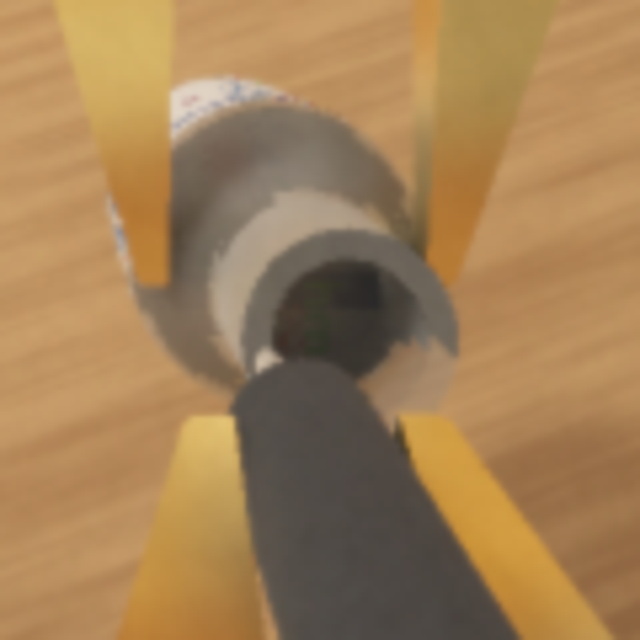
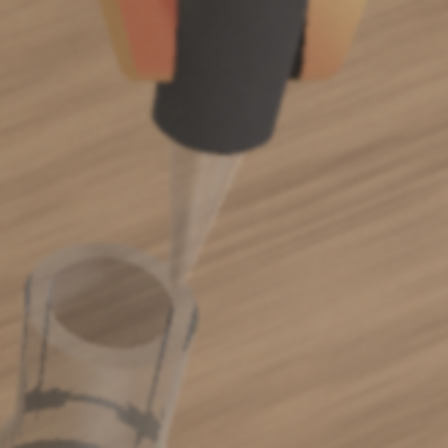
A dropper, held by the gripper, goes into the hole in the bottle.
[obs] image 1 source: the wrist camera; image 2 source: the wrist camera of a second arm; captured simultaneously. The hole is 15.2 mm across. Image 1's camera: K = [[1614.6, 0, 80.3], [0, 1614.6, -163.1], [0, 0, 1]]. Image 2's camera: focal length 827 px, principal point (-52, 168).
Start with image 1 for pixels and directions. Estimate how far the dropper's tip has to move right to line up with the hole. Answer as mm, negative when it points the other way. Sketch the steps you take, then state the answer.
Tip at (265, 359), hole at (350, 339)
Gap along the axis ≈ 1.3 mm
Pushed straight in, it lands at (264, 356)
Its miss has a component of 86.2 px left
Scale that way ≈ 10.34 px/mm
Offset = 86.2 / 10.34 = 8.3 mm
Answer: 8.3
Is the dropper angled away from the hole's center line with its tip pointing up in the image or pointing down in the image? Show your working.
Tip at (265, 359)
50 mm back along its center line: (361, 570)
If it were straight, that would be at (365, 529)
The difference has a component of 41.2 px down in the image
At about 16.04 px/mm, that's 41.2 / 16.04 = 2.6 mm
Its tail end leans asin(2.6 / 50) = 3° that way, so its tip points up in the image
Answer: Up
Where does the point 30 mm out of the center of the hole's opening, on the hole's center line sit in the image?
(419, 419)
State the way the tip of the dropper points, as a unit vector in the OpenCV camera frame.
[-0.01, 0.05, 1.00]
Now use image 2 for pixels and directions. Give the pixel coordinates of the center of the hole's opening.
(110, 300)
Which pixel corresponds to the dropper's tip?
(176, 283)
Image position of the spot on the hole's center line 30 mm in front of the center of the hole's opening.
(145, 92)
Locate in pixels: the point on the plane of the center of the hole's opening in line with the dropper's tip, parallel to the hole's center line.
(174, 291)
